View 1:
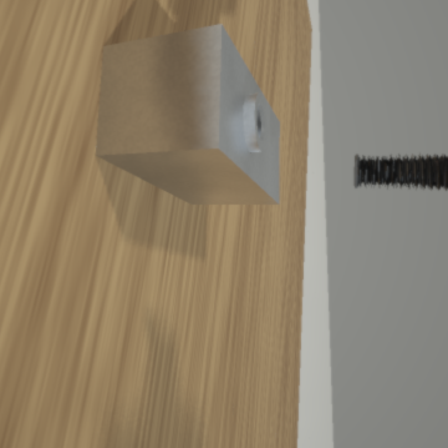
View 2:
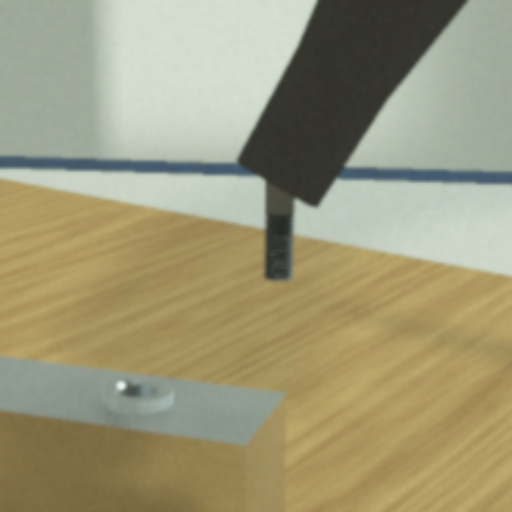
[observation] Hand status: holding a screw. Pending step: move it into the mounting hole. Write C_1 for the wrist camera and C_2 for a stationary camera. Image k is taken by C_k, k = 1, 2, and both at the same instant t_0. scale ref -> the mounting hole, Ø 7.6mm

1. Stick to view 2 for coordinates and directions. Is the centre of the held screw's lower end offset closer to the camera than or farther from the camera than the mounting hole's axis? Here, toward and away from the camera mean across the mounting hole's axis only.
farther

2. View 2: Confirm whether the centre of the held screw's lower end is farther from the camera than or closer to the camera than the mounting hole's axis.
farther

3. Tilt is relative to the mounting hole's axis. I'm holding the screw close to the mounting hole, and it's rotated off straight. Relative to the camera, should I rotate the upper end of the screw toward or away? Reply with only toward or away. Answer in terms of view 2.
toward

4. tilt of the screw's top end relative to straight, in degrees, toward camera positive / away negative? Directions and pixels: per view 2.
-2.7°

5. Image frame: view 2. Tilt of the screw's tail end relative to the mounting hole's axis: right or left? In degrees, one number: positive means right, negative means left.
0.2
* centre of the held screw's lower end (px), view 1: [354, 171]
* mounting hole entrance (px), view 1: [260, 122]
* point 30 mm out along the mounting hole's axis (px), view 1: [420, 109]
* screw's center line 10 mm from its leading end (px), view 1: [428, 171]
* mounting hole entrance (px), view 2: [138, 388]
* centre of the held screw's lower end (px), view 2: [278, 278]
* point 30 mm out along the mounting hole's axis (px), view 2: [134, 237]
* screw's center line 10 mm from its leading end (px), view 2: [279, 227]
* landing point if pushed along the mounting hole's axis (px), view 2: [277, 371]
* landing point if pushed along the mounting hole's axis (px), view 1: [235, 174]
